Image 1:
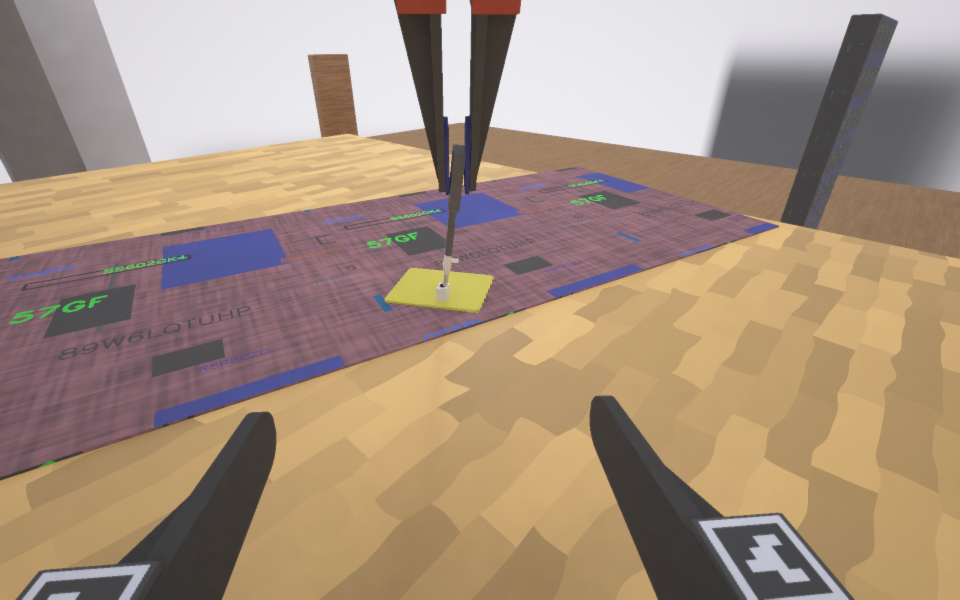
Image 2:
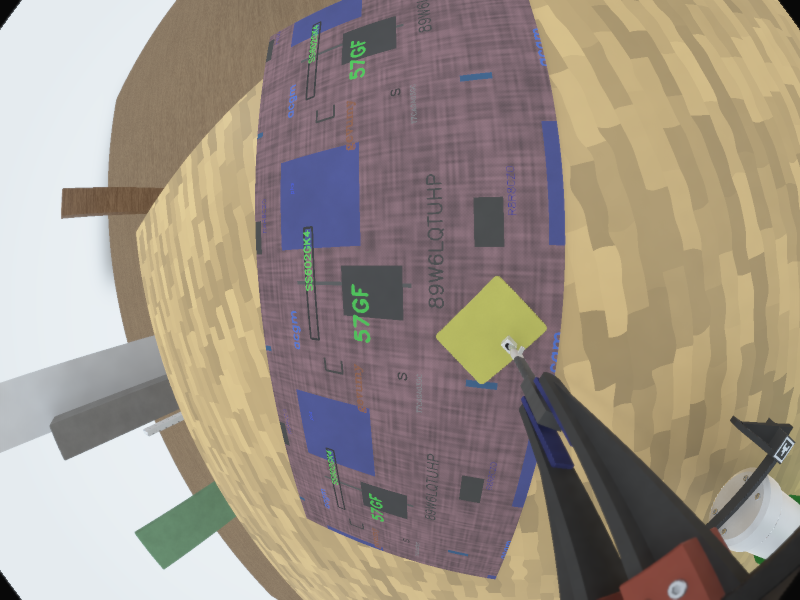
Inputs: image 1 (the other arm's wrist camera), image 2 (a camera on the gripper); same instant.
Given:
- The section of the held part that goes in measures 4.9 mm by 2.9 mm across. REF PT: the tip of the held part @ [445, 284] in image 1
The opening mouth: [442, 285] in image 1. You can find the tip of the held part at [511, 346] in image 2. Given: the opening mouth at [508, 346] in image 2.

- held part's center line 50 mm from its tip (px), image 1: [452, 213]
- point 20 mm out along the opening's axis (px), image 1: [441, 255]
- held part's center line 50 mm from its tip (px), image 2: [531, 380]
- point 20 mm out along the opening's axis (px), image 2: [506, 358]
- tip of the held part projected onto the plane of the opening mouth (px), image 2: [511, 345]
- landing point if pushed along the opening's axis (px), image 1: [445, 286]

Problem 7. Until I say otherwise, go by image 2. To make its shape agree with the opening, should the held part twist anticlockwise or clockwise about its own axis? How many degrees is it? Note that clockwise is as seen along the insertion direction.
Can't tell exactly from this view: probably between 41.0° clockwise and 10.0° clockwise. A closer look or another angle would help.

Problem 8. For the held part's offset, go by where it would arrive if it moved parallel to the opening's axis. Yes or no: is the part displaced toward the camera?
Yes

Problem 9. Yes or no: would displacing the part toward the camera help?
No

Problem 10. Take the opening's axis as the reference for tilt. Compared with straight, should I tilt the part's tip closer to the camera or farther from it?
Closer to the camera.

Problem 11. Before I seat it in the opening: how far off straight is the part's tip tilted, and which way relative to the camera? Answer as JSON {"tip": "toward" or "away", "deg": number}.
{"tip": "away", "deg": 2.0}

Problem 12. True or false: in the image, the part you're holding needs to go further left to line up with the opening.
True

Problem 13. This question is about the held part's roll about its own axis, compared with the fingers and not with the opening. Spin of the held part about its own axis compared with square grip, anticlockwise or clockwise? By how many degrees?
Can't tell exactly from this view: probably between 20.0° clockwise and 11.0° anticlockwise. A closer look or another angle would help.

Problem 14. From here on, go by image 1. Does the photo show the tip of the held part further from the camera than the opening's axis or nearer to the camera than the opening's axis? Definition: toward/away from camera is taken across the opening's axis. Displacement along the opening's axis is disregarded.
nearer

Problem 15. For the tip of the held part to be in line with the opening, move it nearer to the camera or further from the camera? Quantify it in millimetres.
further, 1.2 mm
